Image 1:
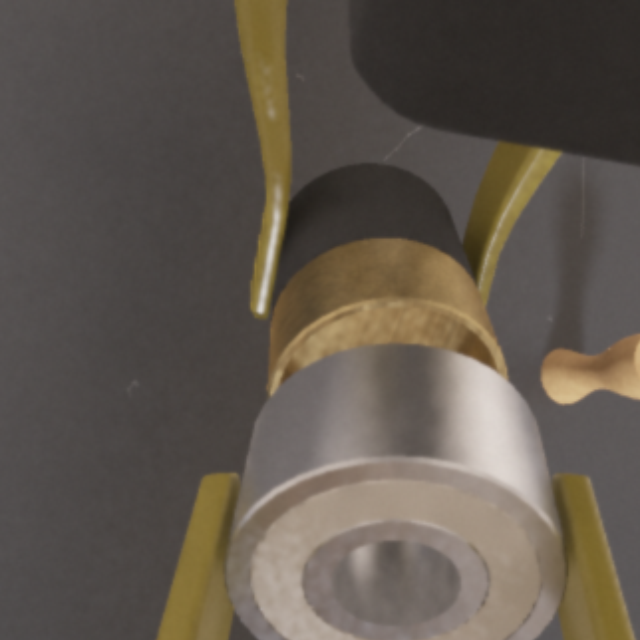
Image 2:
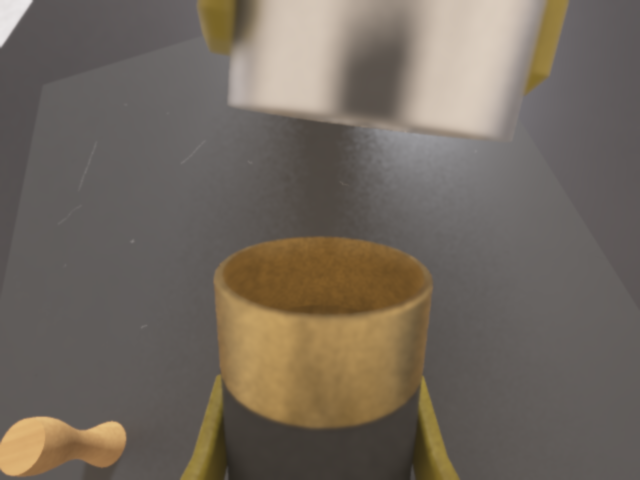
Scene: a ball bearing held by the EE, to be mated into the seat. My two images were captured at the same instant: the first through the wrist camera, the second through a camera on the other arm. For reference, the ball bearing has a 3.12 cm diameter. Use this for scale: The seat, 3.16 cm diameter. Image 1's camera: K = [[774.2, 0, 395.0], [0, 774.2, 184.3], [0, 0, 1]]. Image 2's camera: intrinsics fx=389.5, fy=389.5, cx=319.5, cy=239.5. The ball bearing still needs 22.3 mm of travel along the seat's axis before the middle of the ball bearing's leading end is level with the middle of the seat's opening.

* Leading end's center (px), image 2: [365, 124]
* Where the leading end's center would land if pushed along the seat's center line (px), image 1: [377, 332]
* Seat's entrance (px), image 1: [389, 399]
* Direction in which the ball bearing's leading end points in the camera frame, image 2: [-0.12, 0.96, 0.27]
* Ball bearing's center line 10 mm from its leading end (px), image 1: [396, 538]
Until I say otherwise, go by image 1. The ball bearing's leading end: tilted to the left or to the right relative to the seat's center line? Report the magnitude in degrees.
6° right
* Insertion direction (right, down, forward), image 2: [-0.02, 0.95, 0.30]
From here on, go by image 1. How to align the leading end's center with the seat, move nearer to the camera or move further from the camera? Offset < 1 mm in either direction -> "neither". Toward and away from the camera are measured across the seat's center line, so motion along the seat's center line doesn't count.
Further
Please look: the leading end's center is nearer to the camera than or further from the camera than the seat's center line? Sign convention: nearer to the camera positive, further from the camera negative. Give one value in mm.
12
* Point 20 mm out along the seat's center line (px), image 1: [407, 516]
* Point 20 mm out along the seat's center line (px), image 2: [326, 138]
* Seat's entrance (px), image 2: [323, 267]
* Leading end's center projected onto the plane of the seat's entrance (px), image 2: [356, 298]
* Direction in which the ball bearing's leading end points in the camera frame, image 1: [0.00, -0.45, 0.89]
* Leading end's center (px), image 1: [396, 458]
